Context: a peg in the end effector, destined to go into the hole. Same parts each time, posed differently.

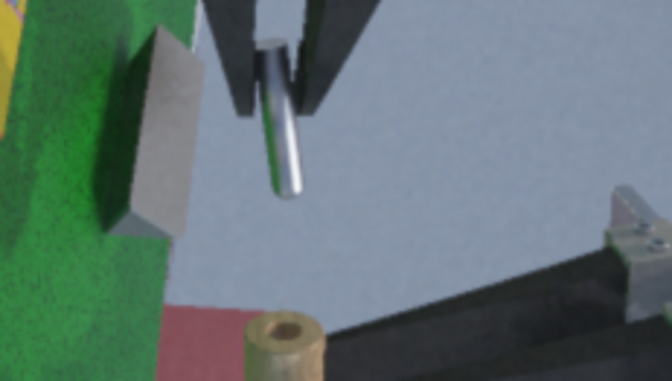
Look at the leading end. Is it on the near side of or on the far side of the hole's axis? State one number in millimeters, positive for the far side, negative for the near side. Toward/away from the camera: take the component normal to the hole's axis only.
1.1
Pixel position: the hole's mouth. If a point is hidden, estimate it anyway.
x=284, y=330
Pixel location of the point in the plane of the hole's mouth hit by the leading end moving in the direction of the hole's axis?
x=287, y=327
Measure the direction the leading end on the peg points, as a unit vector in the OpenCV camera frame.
[0.14, 0.92, 0.36]

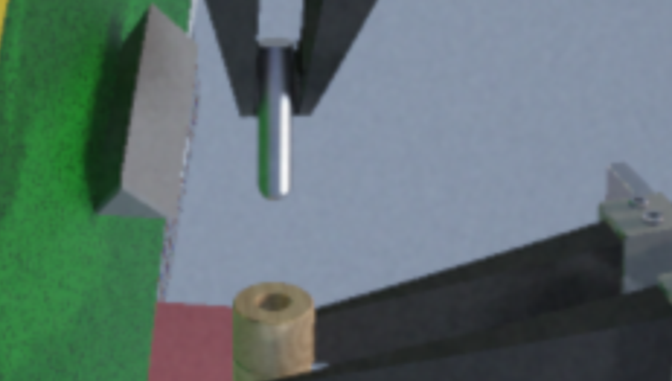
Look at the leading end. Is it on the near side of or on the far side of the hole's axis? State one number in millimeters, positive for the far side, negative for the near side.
-0.1
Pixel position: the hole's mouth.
x=273, y=301
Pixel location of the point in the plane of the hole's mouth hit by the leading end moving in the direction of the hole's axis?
x=273, y=301
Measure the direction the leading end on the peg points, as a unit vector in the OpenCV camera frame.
[0.01, 0.94, 0.34]

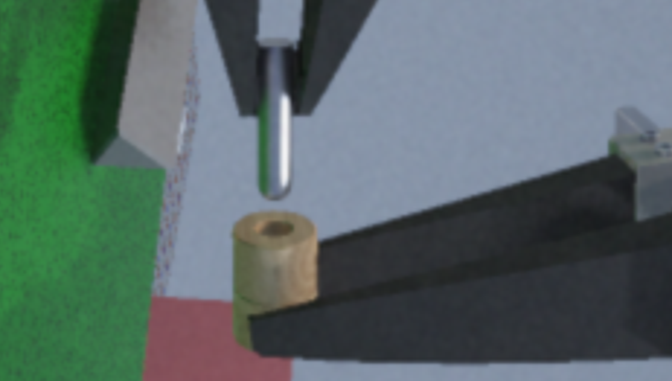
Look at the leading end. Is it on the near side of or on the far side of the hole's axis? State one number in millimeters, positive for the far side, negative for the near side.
0.0
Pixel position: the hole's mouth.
x=274, y=227
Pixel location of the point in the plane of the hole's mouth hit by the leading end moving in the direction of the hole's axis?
x=274, y=227
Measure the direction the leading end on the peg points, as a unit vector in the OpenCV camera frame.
[0.01, 0.94, 0.34]

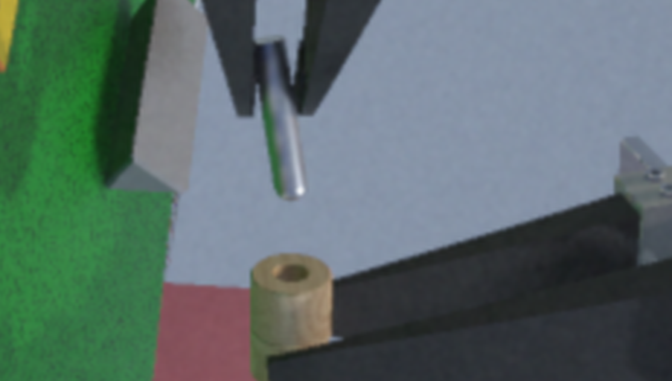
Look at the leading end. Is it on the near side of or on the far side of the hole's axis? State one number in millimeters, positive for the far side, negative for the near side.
-2.8
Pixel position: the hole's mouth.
x=291, y=272
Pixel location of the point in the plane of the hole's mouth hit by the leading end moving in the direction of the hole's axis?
x=291, y=279
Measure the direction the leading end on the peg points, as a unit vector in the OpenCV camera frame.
[0.16, 0.96, 0.24]

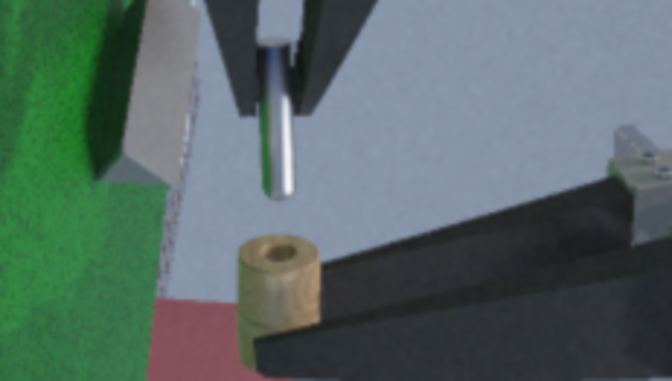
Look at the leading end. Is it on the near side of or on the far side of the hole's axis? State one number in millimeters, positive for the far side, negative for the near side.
-1.3
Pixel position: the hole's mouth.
x=278, y=252
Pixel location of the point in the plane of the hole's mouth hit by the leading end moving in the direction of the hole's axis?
x=279, y=255
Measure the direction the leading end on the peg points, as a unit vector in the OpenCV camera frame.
[0.05, 0.95, 0.32]

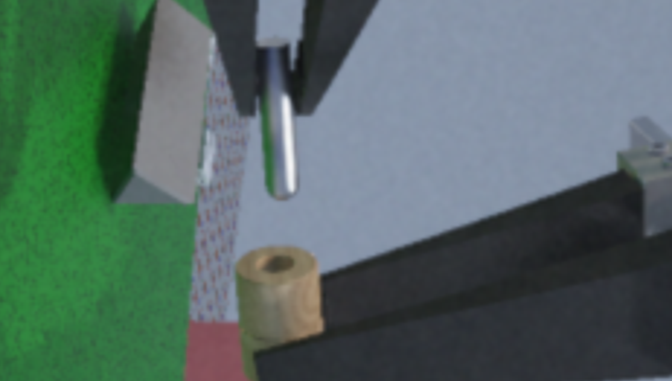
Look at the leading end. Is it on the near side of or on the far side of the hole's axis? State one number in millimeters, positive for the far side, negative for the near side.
1.5
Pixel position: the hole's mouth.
x=275, y=263
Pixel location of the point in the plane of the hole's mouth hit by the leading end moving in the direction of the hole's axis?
x=287, y=259
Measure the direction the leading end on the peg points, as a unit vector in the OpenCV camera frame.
[0.08, 0.94, 0.33]

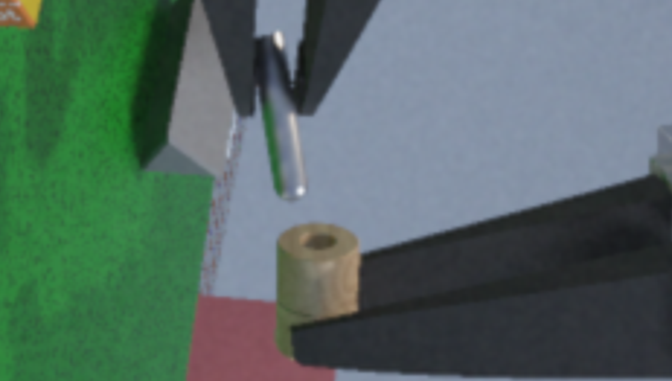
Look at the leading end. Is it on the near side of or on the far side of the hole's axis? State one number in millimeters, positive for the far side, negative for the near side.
-7.3
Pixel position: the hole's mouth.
x=318, y=240
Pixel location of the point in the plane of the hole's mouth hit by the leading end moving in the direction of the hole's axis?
x=292, y=258
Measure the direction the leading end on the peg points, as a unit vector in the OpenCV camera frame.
[0.17, 0.98, 0.07]
